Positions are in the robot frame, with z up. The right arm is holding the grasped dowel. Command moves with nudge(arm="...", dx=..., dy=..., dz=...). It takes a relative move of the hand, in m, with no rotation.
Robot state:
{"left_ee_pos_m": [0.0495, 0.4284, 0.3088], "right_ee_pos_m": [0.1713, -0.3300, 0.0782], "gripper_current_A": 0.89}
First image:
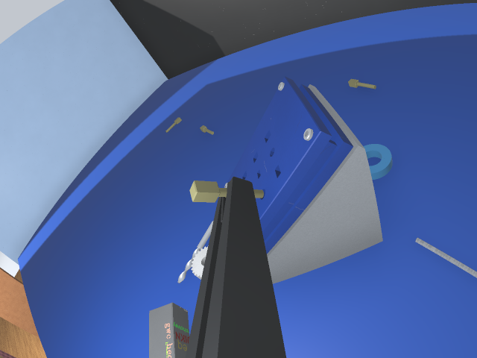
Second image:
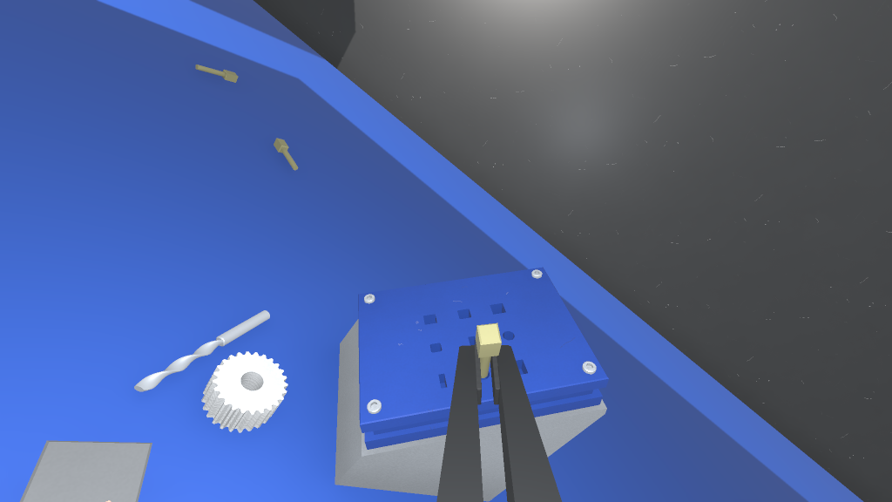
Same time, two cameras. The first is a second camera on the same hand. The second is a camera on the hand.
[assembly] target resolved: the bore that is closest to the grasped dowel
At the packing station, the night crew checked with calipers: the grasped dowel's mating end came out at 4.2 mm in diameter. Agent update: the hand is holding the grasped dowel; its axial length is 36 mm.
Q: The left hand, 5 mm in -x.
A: nudge(arm="left", dx=-0.0050, dy=0.0000, dz=0.0000)
